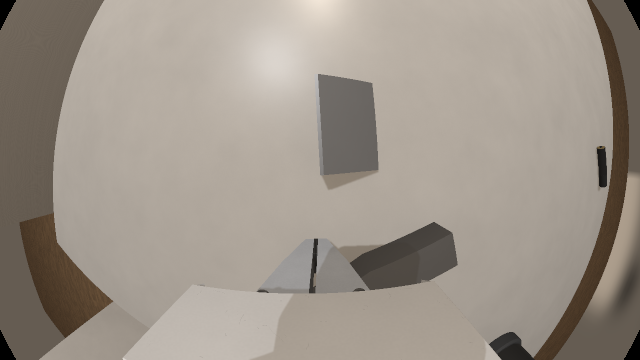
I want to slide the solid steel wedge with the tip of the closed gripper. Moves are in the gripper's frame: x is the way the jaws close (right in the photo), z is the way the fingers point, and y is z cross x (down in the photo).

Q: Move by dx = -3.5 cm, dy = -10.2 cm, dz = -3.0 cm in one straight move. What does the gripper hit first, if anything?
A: Nothing

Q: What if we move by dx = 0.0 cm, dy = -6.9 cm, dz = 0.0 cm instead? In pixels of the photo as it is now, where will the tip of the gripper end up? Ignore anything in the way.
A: (312, 145)

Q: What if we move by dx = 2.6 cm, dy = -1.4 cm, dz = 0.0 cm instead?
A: (354, 227)
